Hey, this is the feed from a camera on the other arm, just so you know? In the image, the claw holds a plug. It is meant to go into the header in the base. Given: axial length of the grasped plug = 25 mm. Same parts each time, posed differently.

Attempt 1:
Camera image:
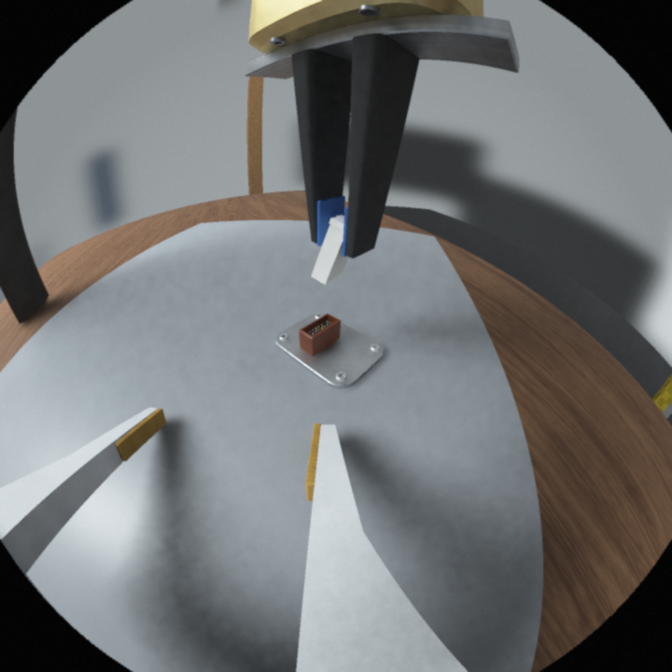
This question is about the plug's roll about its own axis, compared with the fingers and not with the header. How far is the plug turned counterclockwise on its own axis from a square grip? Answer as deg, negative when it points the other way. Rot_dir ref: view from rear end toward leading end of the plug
+16
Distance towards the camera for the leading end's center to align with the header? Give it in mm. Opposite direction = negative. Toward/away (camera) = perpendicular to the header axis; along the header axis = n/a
-1
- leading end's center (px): (327, 274)
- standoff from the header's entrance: 26 mm

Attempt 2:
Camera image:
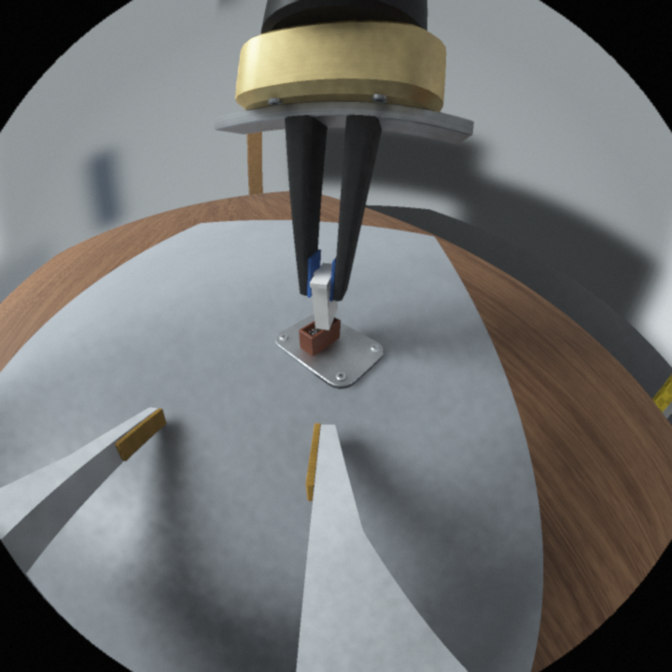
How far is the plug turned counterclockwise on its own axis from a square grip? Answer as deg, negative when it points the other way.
0
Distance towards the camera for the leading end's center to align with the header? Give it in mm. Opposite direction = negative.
+4
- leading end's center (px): (327, 318)
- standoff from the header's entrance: 1 mm

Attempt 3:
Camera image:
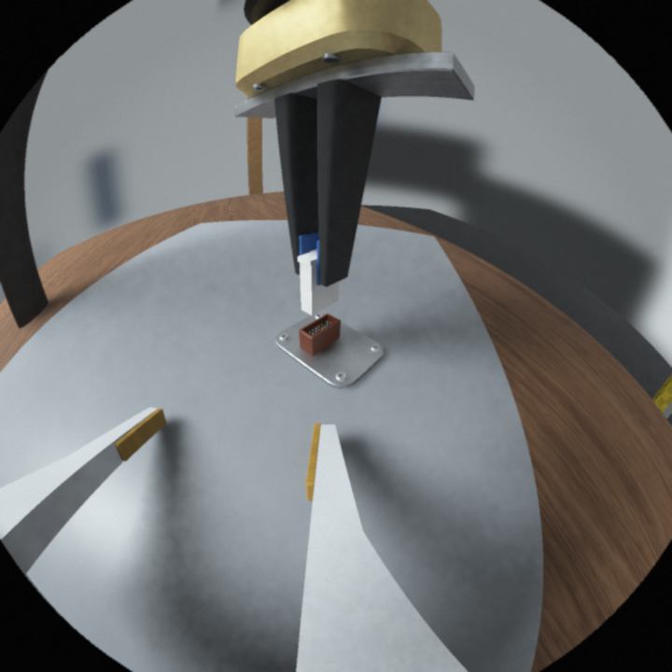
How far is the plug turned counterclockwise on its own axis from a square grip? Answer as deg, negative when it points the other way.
0
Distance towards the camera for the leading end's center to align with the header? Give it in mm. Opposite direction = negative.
0
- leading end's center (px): (320, 305)
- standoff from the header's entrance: 11 mm

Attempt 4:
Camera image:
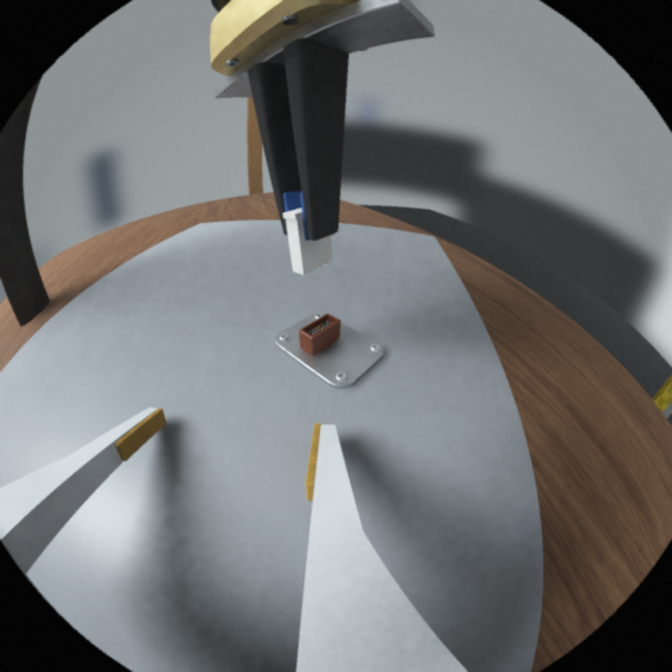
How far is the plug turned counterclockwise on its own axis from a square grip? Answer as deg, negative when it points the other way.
0
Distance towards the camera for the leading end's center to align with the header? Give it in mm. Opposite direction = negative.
+3
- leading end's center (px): (313, 266)
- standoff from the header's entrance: 28 mm

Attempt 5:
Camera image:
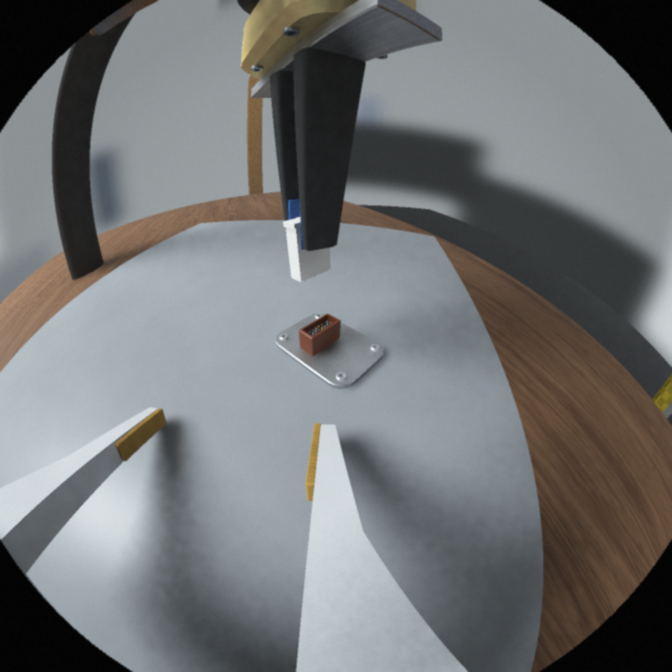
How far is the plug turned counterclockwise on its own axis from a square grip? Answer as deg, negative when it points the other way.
+13
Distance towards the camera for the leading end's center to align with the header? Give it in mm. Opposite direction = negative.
+5
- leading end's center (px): (311, 273)
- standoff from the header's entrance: 24 mm

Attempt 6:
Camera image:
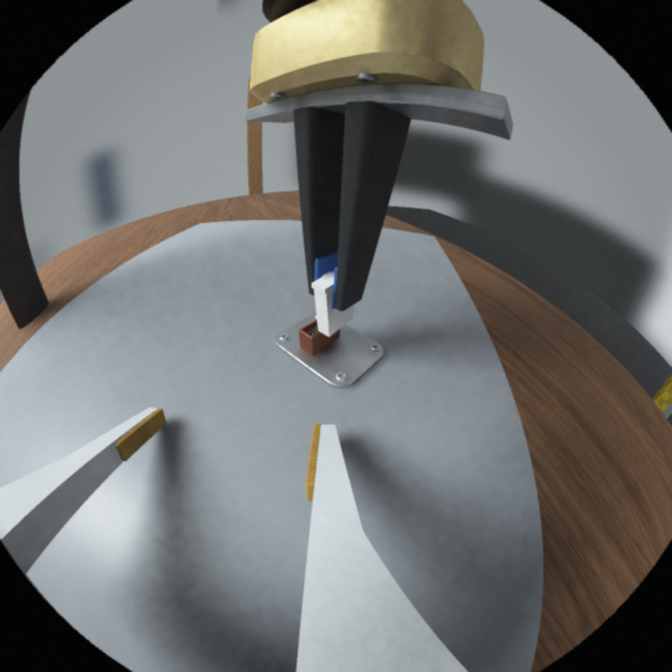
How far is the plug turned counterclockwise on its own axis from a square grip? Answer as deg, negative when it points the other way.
0
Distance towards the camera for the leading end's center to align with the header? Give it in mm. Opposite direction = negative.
-3
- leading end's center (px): (336, 324)
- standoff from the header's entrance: 3 mm

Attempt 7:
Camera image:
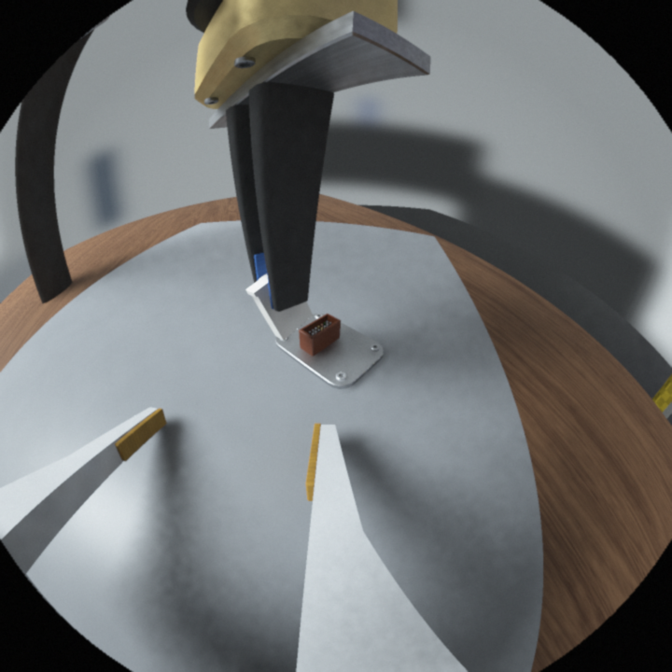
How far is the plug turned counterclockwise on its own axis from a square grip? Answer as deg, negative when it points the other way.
+8
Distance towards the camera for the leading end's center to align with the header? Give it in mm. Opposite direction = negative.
-9
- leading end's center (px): (294, 325)
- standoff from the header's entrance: 7 mm

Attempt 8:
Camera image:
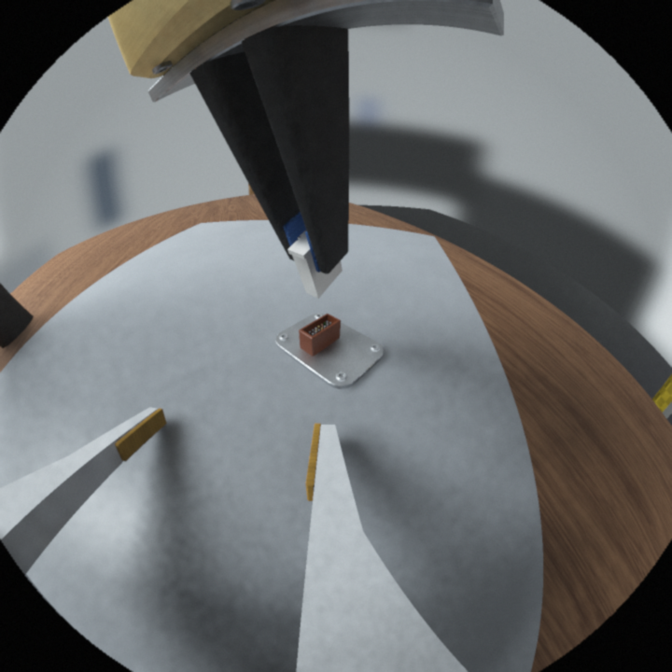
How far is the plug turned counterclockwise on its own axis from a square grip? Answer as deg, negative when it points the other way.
0
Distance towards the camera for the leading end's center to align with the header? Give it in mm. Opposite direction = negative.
-2
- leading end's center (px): (324, 281)
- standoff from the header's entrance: 23 mm
